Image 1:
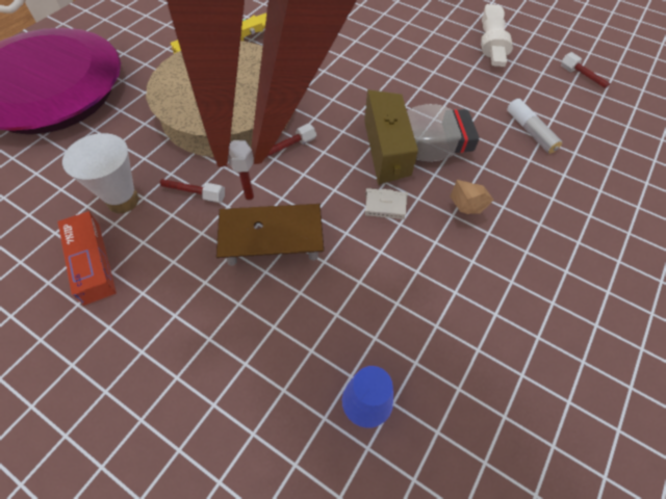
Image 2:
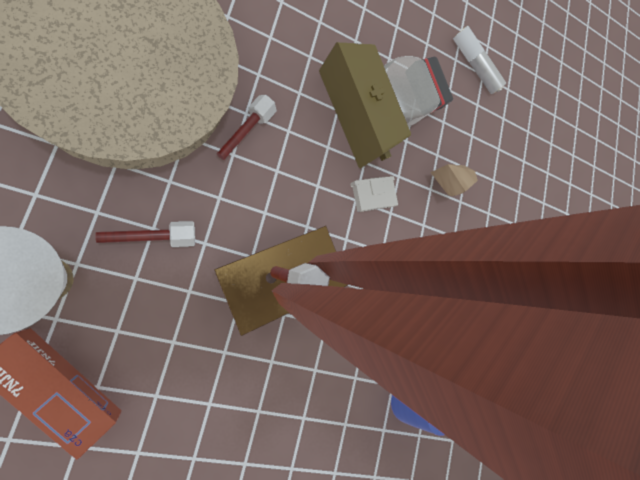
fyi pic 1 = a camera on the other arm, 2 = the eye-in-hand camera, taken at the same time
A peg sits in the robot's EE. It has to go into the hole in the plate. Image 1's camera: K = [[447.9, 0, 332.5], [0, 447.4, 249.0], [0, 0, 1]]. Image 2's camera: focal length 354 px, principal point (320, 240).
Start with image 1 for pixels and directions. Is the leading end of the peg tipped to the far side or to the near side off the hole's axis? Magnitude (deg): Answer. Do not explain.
far side, 8 degrees

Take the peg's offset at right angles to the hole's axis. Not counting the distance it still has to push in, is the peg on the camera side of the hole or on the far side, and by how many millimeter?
On the far side, 3.3 mm.

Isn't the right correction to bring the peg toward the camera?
Yes
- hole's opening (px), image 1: (258, 225)
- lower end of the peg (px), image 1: (249, 196)
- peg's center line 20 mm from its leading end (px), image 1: (243, 173)
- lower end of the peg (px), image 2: (276, 272)
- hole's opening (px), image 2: (271, 277)
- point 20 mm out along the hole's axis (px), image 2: (282, 277)
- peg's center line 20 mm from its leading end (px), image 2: (293, 277)
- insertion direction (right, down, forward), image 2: [-0.35, 0.10, 0.93]
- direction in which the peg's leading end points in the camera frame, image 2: [-0.40, -0.01, 0.91]
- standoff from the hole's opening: 0.0209 m
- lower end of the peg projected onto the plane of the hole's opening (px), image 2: (265, 273)
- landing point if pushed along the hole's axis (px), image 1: (254, 220)

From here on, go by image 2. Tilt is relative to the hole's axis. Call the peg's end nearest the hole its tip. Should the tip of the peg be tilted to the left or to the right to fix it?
The tip should be tilted to the right.

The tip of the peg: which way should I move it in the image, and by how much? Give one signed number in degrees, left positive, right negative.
-4°
